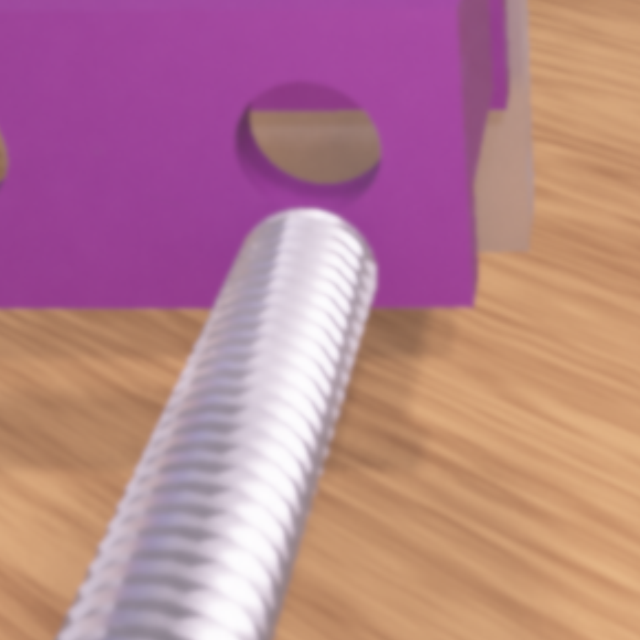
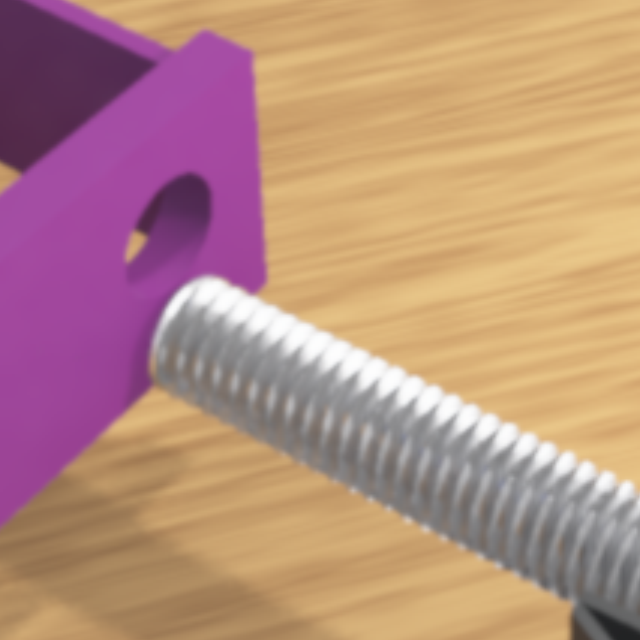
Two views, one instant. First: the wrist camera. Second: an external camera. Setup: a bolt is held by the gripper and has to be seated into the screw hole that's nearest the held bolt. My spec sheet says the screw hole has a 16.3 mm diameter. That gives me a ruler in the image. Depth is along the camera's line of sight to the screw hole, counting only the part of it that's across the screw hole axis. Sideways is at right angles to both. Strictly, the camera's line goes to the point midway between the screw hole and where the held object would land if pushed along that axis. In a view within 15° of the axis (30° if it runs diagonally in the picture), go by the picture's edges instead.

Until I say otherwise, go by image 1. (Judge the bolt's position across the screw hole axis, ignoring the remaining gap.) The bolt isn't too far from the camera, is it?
Yes, it is.
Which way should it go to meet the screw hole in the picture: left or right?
Left
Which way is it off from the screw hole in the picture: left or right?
Right
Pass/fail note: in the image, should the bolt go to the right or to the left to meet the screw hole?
To the left
